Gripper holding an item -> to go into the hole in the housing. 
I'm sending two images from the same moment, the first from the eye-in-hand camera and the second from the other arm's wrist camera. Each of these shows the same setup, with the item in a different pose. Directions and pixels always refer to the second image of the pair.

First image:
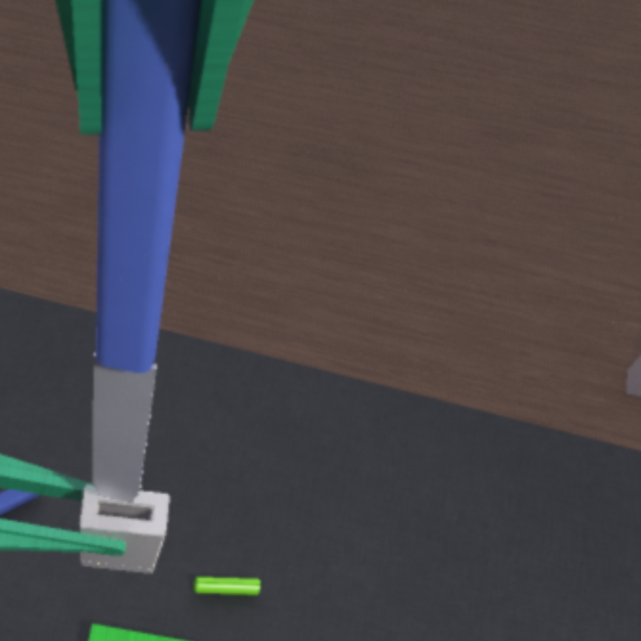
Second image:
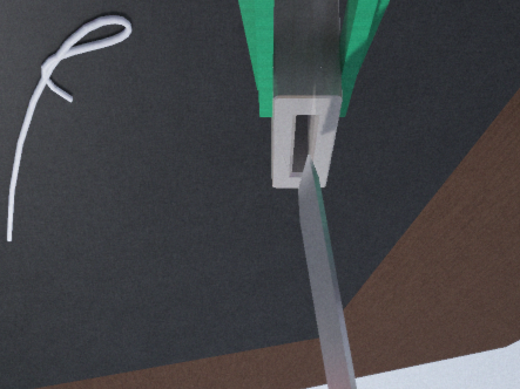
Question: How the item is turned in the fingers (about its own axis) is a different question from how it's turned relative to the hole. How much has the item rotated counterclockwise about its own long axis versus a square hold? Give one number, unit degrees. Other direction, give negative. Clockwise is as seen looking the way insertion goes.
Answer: -15
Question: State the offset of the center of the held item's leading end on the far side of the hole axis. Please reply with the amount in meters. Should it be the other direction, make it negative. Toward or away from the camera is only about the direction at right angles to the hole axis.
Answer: -0.0039
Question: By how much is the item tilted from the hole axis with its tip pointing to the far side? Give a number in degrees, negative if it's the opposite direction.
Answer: 0
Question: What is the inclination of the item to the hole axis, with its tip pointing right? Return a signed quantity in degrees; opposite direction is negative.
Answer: -8
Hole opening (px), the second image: (302, 149)

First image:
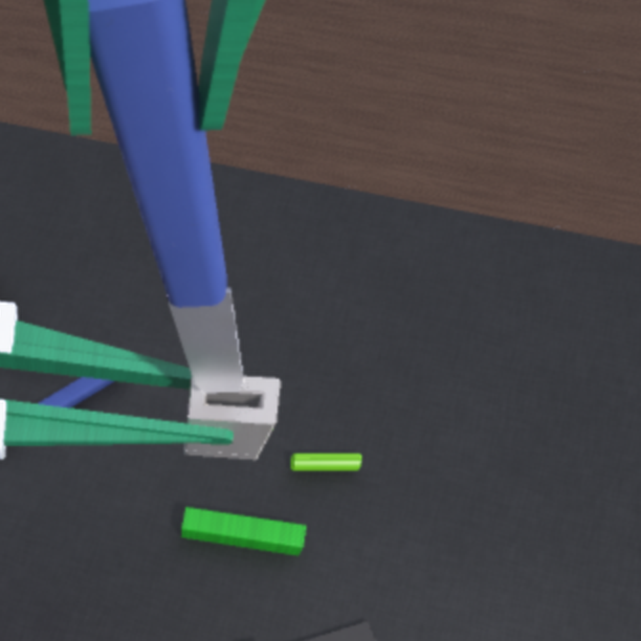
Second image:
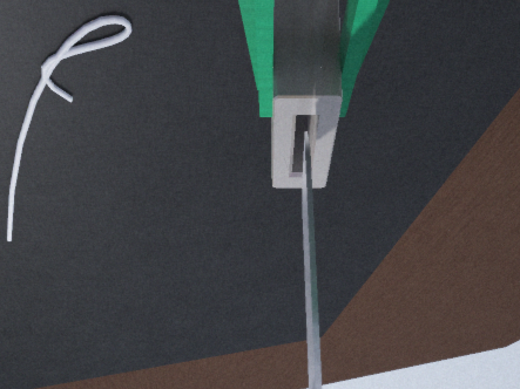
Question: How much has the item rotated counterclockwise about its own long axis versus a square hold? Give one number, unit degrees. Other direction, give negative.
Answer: -6
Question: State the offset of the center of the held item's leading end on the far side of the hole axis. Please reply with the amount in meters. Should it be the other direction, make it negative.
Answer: -0.0048
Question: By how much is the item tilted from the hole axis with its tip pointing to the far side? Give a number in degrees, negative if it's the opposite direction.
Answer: +9
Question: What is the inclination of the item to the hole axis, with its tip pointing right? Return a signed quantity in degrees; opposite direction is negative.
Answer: -1
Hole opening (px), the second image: (302, 149)
